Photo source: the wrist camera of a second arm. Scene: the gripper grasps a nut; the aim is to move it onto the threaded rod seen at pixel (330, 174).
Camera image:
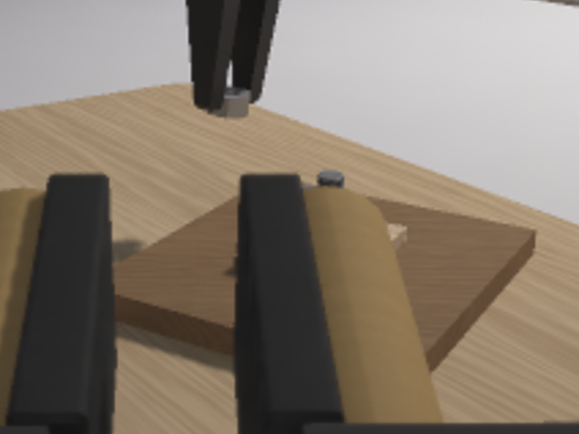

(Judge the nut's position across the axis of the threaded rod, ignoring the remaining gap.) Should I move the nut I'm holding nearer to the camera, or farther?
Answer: I should move it nearer.

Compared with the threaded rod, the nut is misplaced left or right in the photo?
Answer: Left

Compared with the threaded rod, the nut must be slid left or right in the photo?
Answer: Right
